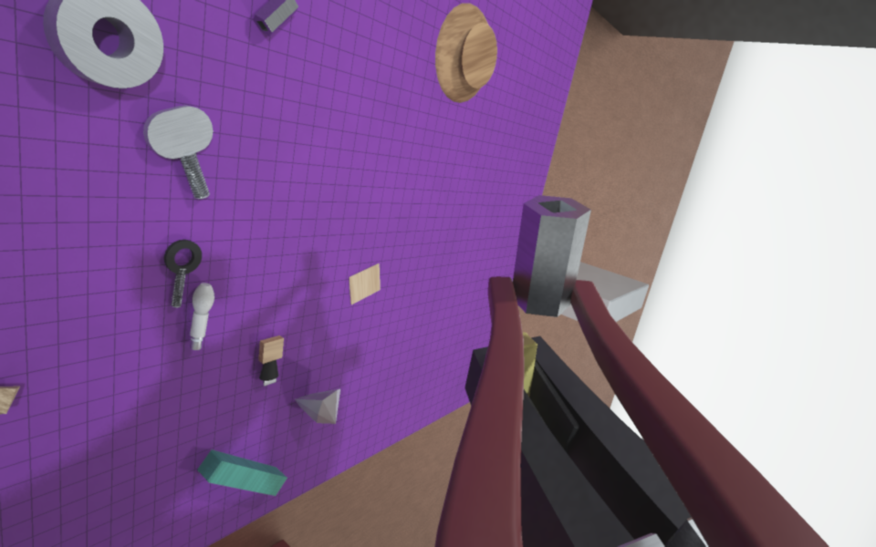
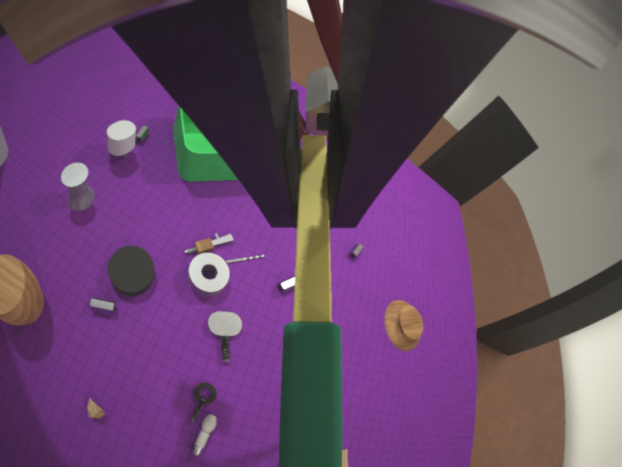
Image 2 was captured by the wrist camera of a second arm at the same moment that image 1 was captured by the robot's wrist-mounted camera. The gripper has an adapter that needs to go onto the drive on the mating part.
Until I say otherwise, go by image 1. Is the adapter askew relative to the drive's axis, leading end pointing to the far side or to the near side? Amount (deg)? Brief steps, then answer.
If it were straight, the adapter would be seen about 61° from end-on
It's seen about 59° from end-on
Its back end leans 61 - 59 = 2° to the near side, so its leading end points to the far side
=> 2° to the far side
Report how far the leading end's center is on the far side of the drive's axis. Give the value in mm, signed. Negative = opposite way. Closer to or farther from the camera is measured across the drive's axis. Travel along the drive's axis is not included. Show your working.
Image 1: leading end at [540, 301], drive at [521, 339]
Image 2: leading end at [327, 122], drive at [314, 143]
Let g be the gap along the axis, d the offset away from image 1's camera, and s the offset to the right in image 1
s ≈ 3.4 mm
In image 1 it looks 10.2 mm out along the axis: 0.83 g + 0.55 d - 0.01 s = 10.2
In image 2 it looks 6.7 mm out along the axis: 0.6 g - 0.65 d + 0.46 s = 6.7
Solving: g = 10.9 mm, d = 2.2 mm
=> 2.2
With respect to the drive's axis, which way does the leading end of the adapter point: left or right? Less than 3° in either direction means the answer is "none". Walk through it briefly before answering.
Leading end at [540, 301]
20 mm back along its center line: [552, 230]
If it were straight, that would be at [551, 229]
The difference has a component of 1.8 px right
At about 4.28 px/mm, that's 1.8 / 4.28 = 0.4 mm
Its back end leans asin(0.4 / 20) = 1° that way, so its leading end points left
=> none
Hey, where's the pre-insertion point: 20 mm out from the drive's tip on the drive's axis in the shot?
[530, 271]
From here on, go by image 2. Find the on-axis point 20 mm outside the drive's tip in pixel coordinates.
[314, 107]
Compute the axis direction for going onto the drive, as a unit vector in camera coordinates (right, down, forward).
[-0.01, 0.83, -0.56]
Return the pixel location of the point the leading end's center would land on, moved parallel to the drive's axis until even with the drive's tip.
[328, 143]
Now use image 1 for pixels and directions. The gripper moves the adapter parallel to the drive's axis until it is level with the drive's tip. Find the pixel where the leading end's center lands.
[535, 336]
